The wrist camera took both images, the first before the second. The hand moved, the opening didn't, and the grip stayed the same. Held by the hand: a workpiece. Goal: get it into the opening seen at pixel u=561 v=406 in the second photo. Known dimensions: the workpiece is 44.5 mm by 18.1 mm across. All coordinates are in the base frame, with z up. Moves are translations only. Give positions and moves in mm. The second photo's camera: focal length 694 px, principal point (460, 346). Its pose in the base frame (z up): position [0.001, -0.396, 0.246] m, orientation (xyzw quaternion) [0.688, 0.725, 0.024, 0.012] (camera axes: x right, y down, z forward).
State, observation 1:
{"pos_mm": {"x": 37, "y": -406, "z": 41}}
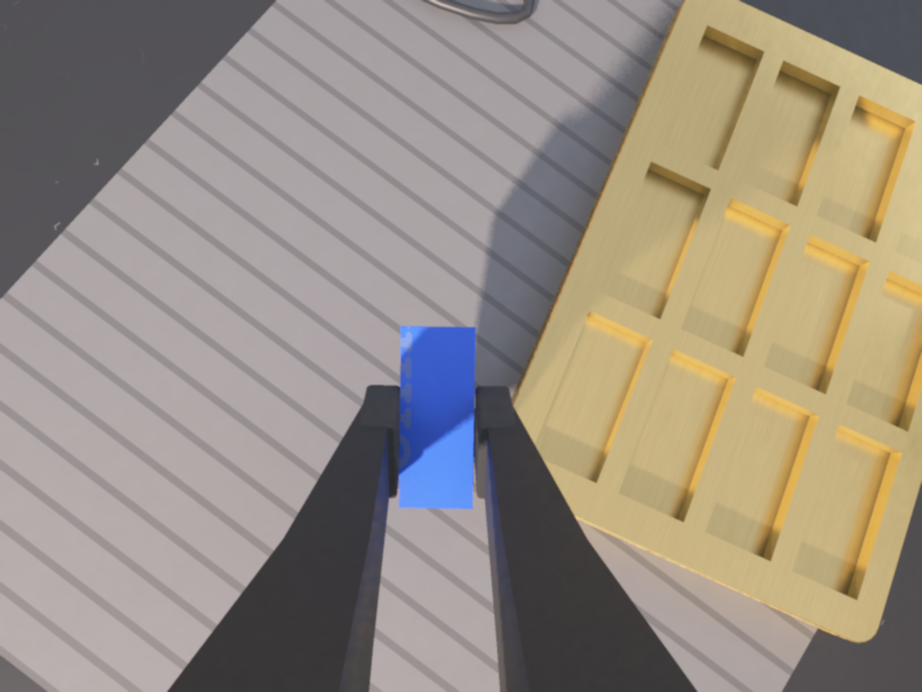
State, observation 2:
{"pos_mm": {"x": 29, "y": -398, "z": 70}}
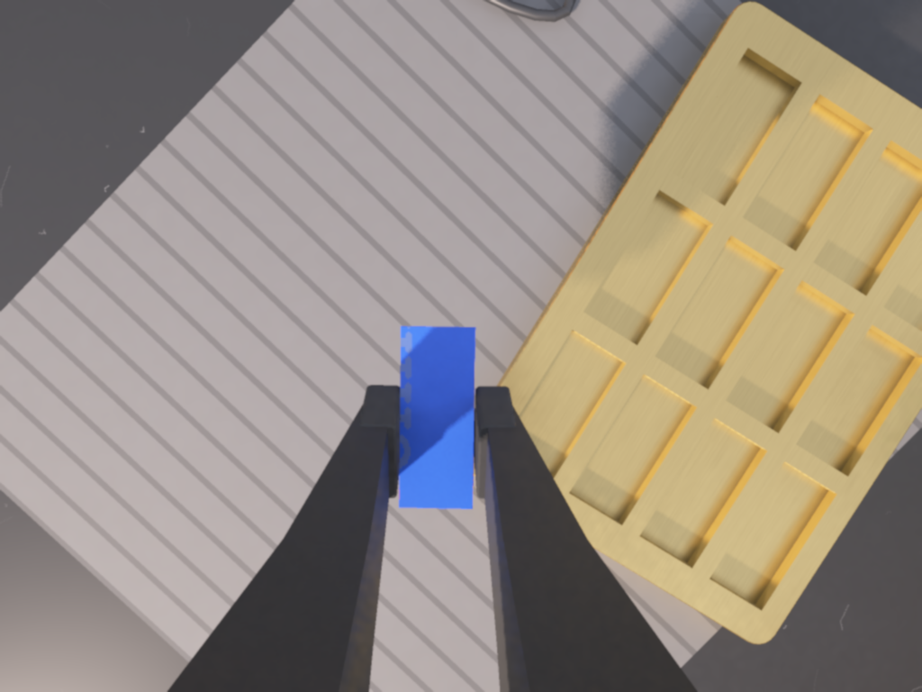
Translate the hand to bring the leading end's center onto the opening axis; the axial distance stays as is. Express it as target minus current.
{"x": 4, "y": 40, "z": 0}

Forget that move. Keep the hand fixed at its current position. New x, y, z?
{"x": 29, "y": -398, "z": 70}
